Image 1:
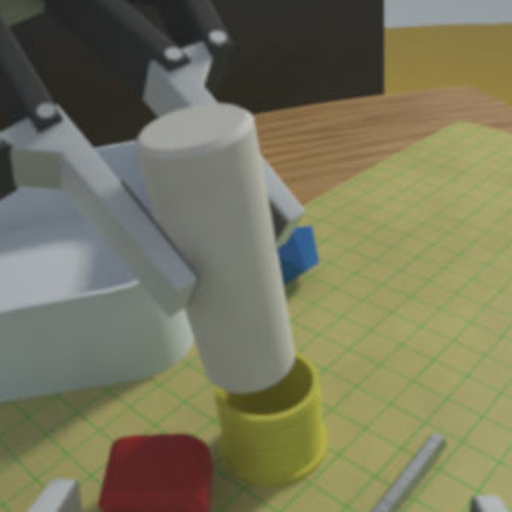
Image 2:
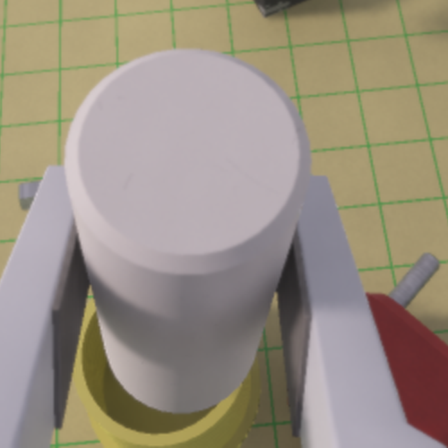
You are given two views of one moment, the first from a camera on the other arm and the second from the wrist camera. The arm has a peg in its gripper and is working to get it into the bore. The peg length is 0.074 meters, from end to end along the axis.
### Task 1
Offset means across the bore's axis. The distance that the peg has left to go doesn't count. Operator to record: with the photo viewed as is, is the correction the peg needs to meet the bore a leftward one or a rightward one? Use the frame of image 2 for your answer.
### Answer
Leftward

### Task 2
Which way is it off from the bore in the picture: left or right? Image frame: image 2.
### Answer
Right

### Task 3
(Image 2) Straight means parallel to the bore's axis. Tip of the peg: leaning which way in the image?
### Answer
Left
